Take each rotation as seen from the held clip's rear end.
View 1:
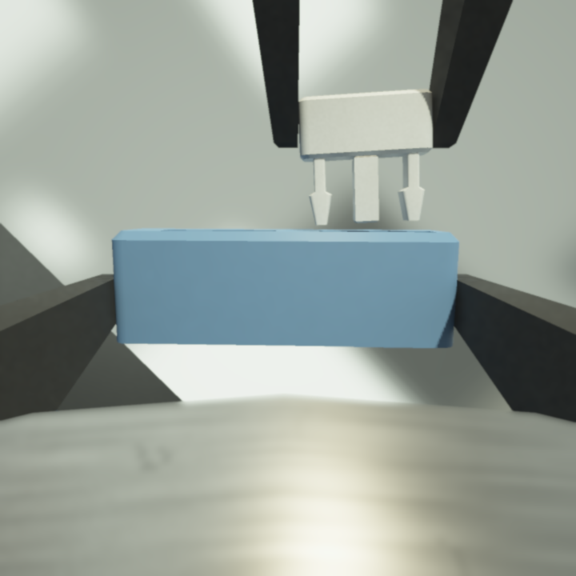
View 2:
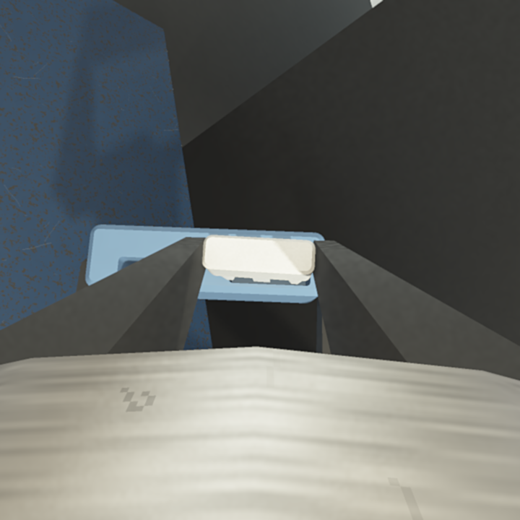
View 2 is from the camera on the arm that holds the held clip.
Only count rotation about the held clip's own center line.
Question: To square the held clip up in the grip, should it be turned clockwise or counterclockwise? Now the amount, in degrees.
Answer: Counterclockwise, 2.5°
